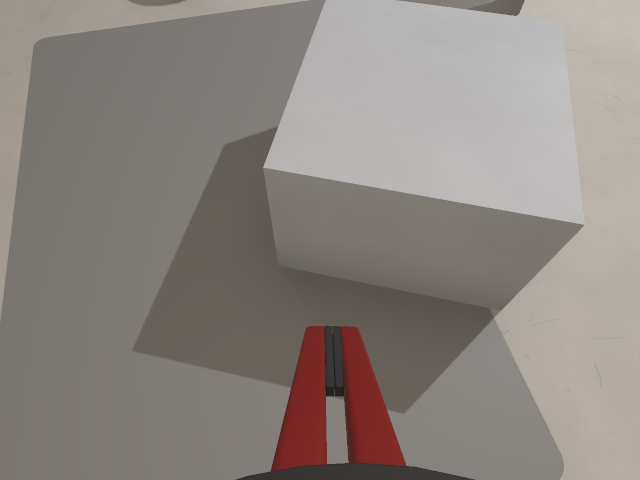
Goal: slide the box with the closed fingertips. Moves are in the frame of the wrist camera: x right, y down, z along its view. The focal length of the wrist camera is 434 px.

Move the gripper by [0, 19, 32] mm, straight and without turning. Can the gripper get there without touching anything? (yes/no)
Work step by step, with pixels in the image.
Path of the gripper's tip: [332, 330] to [329, 360]
Height above the table: 68 mm to 31 mm
Nothing is in the way.
Answer: yes

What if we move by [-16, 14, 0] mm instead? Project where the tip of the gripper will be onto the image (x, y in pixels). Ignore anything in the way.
[285, 372]
